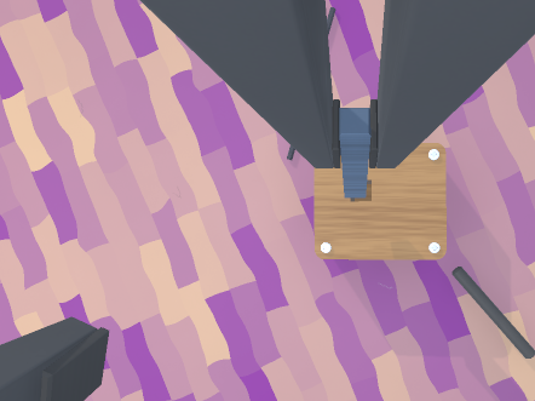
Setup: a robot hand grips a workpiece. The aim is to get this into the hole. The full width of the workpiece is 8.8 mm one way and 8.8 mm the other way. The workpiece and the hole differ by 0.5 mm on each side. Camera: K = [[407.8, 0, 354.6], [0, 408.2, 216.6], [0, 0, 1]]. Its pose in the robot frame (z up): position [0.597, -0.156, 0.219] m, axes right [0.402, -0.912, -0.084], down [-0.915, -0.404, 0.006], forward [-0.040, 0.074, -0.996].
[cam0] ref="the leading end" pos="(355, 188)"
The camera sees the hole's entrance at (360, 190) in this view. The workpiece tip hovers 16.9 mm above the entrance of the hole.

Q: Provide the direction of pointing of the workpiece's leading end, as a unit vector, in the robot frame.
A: [-0.28, -0.04, -0.96]
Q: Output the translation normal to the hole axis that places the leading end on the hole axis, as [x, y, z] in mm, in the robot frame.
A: [0.5, -1.1, 0.0]
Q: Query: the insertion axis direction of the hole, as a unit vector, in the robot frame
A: [0.00, 0.00, -1.00]
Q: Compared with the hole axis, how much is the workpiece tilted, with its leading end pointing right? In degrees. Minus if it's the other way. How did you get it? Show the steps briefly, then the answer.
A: Leading end at (355, 188)
50 mm back along its center line: (355, 133)
If it were straight, that would be at (340, 177)
The difference has a component of 13.5 px right
At about 3.33 px/mm, that's 13.5 / 3.33 = 4.1 mm
Its tail end leans asin(4.1 / 50) = 5° that way, so its leading end points left
Final answer: -5
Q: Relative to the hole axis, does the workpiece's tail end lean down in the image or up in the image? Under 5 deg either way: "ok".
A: up
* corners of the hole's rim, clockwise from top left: (350, 180), (371, 179), (371, 201), (350, 201)
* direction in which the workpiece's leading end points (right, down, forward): [0.00, 0.26, 0.96]
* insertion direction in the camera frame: [0.08, -0.01, 1.00]
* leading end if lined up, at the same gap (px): (358, 188)
